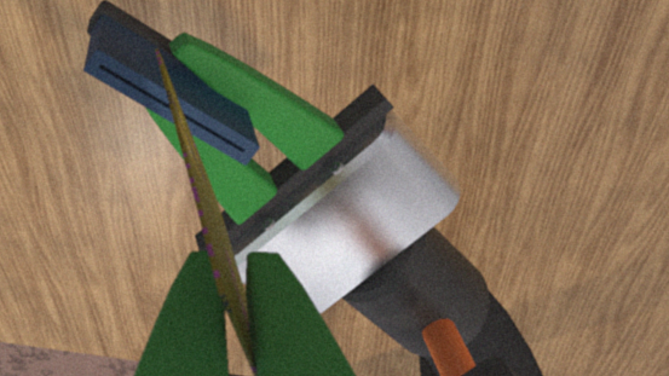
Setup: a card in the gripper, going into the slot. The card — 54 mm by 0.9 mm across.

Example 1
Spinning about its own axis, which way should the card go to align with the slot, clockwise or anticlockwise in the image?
It should go anticlockwise.

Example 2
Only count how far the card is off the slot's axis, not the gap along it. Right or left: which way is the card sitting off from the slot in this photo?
right

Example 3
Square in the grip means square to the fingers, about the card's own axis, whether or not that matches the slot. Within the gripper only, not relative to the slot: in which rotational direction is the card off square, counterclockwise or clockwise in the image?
Counterclockwise

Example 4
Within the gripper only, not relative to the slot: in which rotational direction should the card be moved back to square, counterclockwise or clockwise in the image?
Clockwise

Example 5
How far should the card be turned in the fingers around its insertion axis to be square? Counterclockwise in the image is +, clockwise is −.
-18°

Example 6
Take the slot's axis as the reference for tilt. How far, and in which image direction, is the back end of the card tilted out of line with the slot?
5° to the right

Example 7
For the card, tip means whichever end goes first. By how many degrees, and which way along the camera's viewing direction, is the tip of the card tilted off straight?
6° toward the camera

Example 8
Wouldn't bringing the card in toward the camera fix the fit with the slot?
No

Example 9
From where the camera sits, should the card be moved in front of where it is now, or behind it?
behind
